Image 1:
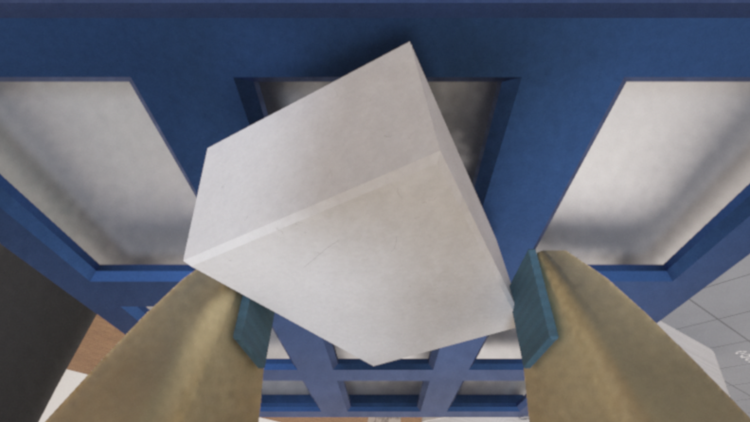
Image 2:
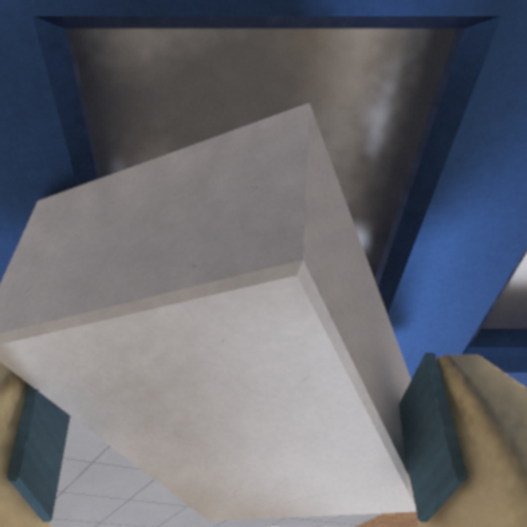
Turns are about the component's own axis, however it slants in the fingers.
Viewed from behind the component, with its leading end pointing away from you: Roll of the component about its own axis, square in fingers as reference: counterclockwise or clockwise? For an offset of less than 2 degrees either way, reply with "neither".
Counterclockwise
